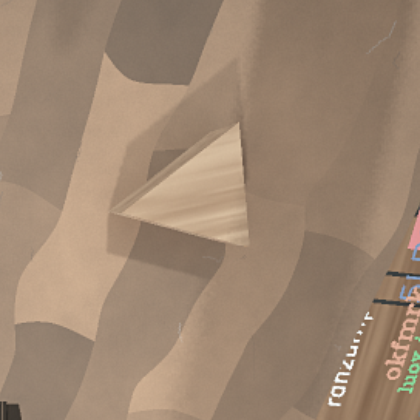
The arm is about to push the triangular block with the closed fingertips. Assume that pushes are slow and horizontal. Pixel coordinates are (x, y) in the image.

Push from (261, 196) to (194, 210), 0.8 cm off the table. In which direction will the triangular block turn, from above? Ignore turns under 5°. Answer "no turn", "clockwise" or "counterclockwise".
clockwise

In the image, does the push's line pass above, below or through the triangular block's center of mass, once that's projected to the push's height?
Below it

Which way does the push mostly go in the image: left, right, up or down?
left
